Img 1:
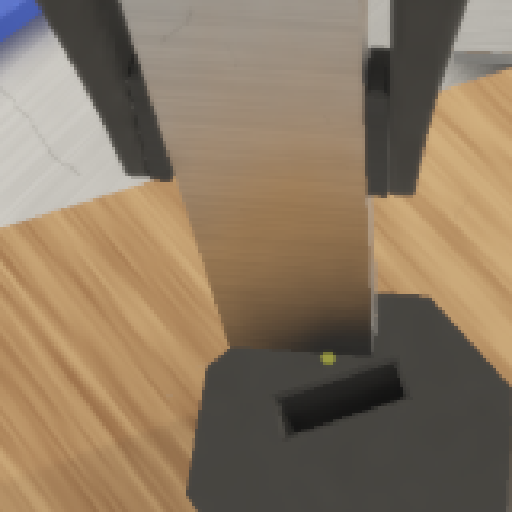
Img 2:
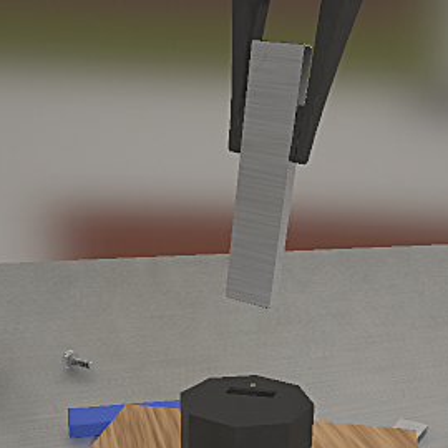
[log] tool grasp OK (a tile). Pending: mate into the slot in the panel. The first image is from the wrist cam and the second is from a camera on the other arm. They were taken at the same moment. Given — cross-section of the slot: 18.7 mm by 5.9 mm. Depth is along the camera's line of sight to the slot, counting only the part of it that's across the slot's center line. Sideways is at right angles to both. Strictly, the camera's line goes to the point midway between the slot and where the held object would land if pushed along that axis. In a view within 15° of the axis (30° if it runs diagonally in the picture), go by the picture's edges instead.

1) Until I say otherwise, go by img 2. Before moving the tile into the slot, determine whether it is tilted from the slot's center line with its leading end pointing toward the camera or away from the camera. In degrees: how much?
Away, 1 degree

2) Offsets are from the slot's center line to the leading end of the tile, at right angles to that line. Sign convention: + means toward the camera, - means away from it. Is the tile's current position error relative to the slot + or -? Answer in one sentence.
The error is +.

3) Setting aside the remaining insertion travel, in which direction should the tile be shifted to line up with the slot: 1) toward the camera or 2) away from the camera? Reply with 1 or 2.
2

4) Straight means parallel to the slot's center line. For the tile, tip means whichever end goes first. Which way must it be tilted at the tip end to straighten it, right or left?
right

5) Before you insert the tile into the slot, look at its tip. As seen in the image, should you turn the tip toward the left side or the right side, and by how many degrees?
The right side, 5 degrees

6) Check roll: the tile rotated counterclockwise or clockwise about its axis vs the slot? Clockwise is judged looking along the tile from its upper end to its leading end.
Clockwise
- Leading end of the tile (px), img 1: x=303, y=331
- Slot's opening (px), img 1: x=340, y=397
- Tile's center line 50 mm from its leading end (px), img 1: x=273, y=152
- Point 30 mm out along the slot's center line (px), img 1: x=312, y=334
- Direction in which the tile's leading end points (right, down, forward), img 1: [0.01, 0.47, 0.88]
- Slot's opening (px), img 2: x=250, y=391
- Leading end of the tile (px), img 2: x=250, y=301
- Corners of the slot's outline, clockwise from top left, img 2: x=227, y=387, x=275, y=391, x=273, y=396, x=224, y=392
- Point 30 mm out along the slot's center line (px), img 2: x=252, y=315
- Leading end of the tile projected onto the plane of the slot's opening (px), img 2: x=247, y=393
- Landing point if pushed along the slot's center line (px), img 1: x=337, y=407

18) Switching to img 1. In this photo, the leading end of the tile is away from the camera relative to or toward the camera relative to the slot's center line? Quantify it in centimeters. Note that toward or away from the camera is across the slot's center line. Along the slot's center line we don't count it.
Toward, 0.12 cm

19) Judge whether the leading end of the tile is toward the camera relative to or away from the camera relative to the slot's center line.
Toward

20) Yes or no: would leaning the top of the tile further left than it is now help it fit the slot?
yes

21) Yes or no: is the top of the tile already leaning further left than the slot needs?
no
